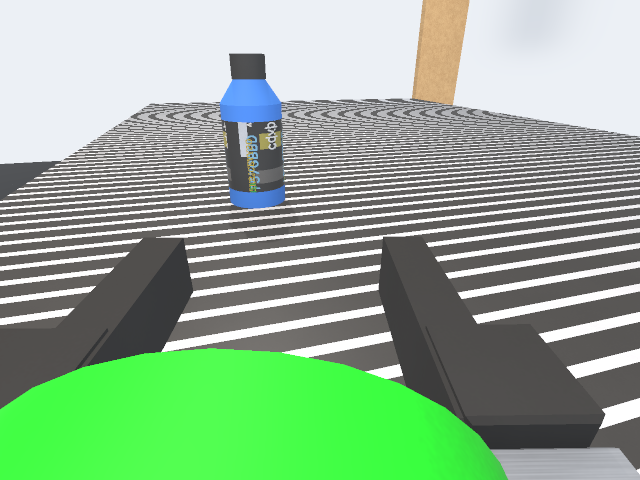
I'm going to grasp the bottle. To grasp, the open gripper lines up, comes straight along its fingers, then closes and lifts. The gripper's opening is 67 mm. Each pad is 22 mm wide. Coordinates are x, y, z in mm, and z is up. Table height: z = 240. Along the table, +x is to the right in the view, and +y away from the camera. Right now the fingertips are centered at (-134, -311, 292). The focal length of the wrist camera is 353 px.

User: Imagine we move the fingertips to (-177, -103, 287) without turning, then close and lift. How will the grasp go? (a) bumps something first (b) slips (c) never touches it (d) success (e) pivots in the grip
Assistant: d

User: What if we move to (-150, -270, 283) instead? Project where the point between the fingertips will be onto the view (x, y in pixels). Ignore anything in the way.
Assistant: (260, 235)

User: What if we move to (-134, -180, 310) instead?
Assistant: (301, 140)
